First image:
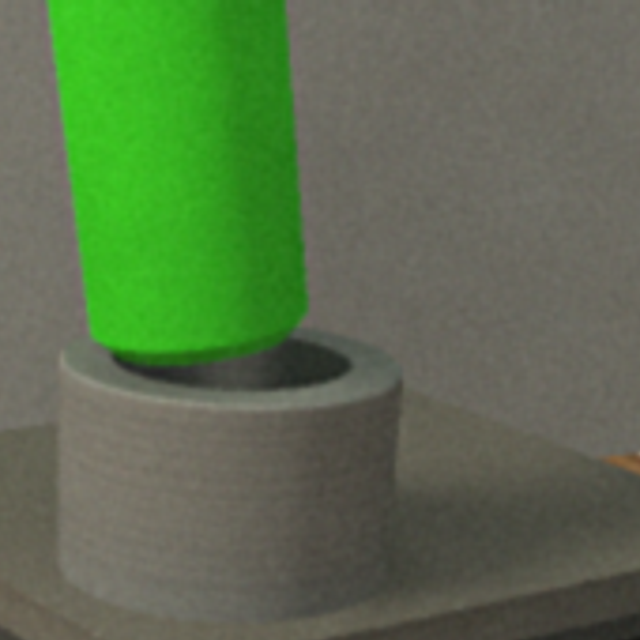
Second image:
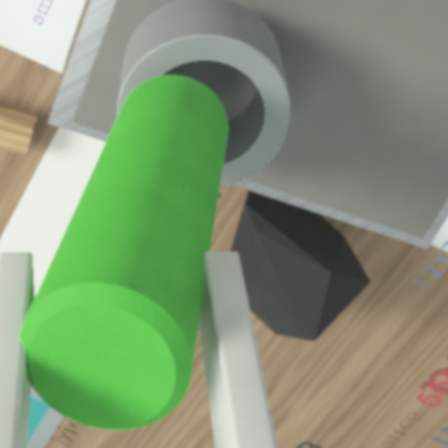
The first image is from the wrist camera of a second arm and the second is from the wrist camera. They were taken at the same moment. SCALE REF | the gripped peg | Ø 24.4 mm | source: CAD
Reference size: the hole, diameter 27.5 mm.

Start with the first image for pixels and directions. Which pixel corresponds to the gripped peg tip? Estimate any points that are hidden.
(201,337)

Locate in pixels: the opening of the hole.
(231,359)

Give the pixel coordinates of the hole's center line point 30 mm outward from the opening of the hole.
(244,72)

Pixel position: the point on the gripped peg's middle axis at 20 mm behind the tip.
(181,146)

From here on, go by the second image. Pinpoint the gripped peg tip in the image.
(174,123)

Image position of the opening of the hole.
(203,115)

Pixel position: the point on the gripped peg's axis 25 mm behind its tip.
(159,170)

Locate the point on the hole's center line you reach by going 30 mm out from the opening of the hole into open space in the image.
(206,186)

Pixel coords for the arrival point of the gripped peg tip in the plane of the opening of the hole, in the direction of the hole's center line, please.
(174,115)

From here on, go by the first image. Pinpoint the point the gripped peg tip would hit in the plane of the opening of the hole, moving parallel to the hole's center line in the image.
(200,370)

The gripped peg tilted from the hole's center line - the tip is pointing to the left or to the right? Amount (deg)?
Right, 8°

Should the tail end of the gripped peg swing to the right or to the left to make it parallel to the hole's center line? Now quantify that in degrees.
Right, 8°

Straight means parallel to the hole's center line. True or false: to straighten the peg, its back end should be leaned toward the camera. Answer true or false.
false

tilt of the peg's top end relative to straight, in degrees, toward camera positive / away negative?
+2°

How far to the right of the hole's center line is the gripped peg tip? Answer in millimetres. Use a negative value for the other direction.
-3.5

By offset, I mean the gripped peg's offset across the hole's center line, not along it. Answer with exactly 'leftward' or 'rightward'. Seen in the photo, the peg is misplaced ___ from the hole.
leftward

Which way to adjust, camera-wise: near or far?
Far.
